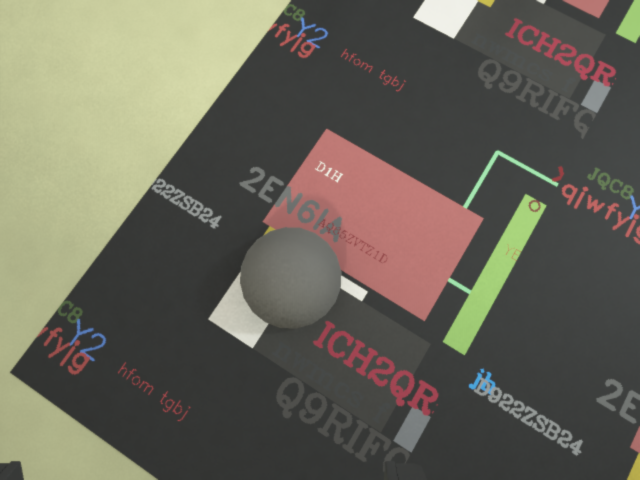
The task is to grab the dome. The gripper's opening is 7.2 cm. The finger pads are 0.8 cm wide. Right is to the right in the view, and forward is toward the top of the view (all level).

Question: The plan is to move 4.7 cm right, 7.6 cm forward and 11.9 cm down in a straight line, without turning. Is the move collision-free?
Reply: No.
